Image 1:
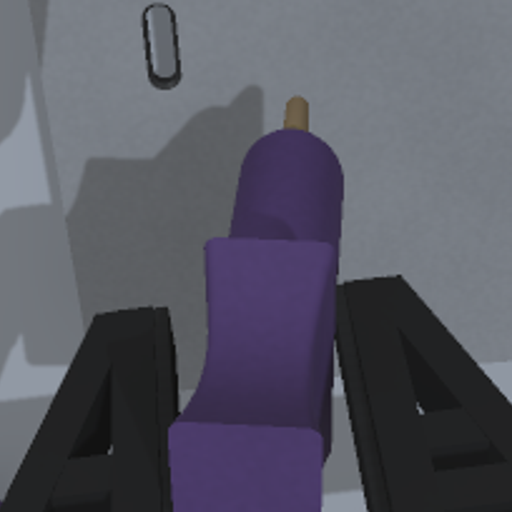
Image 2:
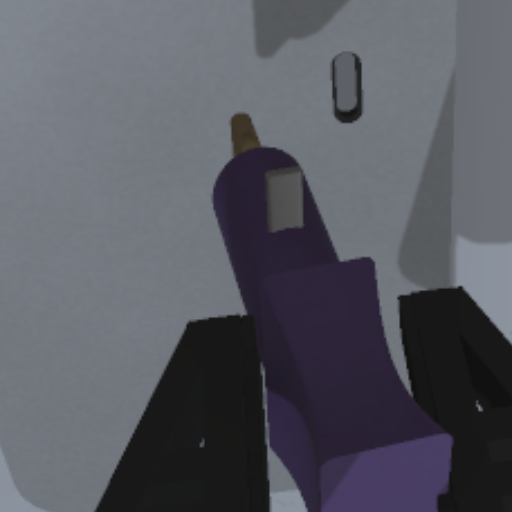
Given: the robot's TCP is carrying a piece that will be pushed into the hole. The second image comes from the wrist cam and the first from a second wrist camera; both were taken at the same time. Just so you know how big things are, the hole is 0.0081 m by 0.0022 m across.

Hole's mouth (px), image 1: (161, 47)
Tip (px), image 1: (297, 133)
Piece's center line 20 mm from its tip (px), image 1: (280, 278)
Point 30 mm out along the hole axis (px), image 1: (166, 245)
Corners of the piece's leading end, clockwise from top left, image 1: (286, 94), (309, 95), (308, 170), (286, 169)
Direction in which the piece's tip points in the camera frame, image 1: [0.08, -0.59, 0.81]
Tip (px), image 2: (241, 144)
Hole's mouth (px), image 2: (347, 88)
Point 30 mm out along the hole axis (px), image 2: (389, 292)
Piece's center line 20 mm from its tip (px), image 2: (293, 287)
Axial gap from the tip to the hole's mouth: 11.4 mm
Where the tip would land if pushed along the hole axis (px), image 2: (235, 74)
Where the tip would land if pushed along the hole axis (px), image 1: (286, 67)

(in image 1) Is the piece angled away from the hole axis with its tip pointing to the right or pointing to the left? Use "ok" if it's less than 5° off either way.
Right

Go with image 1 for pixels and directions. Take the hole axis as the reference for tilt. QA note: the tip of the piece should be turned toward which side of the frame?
Left

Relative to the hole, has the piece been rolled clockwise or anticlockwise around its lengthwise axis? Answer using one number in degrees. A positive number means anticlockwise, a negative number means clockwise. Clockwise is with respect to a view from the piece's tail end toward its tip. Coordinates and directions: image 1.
-2.3

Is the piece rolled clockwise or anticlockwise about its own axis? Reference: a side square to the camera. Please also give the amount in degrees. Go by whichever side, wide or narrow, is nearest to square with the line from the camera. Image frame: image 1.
Anticlockwise, 5.6°

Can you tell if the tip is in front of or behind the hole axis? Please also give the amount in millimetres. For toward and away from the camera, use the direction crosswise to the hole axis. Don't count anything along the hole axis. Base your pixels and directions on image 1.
Behind, 3.3 mm
